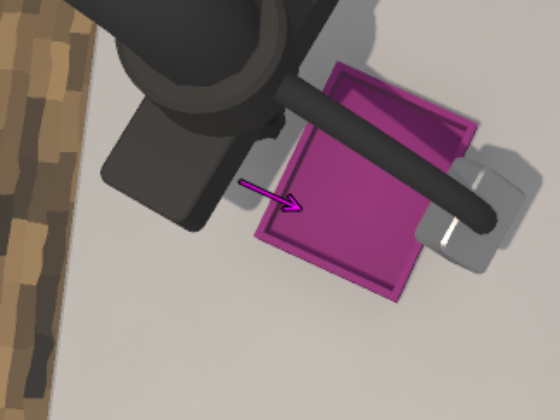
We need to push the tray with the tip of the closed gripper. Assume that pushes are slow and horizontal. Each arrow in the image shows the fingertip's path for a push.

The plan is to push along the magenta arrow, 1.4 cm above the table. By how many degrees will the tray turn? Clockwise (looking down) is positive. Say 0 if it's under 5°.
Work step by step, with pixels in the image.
The push goes from (240, 181) to (299, 208).
In the image, it goes mostly right.
The center of mass is at (367, 182).
The push's line passes below the center of mass.
Pushing right, below the center of mass, turns it counterclockwise.
Answer: -14
